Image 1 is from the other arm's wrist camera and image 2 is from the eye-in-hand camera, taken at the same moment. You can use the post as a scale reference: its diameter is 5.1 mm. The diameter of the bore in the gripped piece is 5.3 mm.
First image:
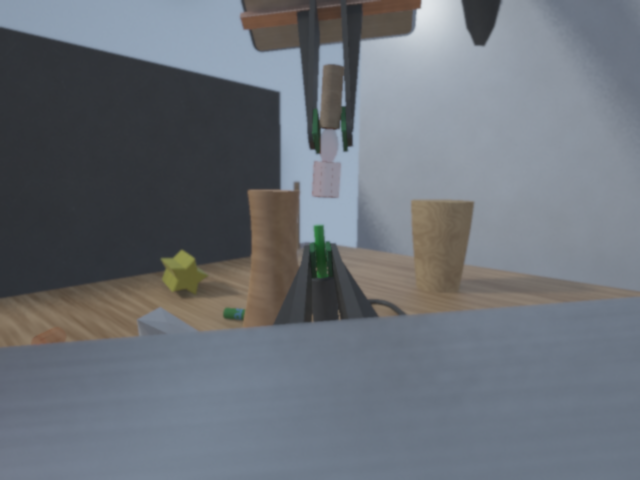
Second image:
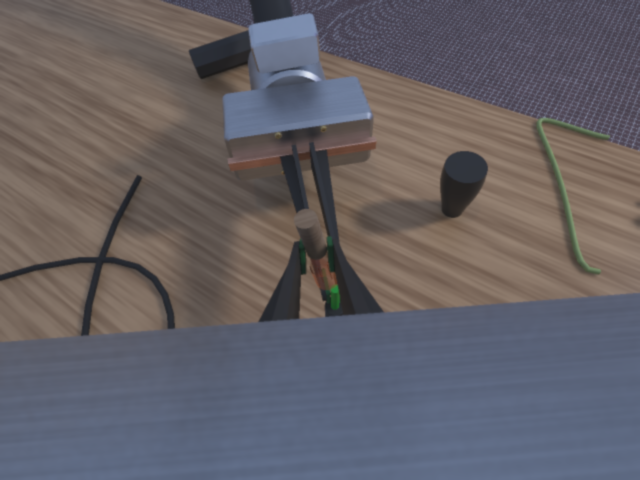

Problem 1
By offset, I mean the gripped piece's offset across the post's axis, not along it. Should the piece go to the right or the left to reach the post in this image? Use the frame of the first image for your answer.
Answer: The left
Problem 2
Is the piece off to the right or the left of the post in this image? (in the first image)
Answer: The right
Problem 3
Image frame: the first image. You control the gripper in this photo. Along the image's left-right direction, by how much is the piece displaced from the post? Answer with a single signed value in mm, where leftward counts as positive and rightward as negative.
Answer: -4.3 mm
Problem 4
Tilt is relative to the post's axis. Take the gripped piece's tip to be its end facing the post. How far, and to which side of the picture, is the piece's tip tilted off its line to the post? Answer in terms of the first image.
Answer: 8° to the left
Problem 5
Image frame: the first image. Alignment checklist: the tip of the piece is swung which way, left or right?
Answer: left
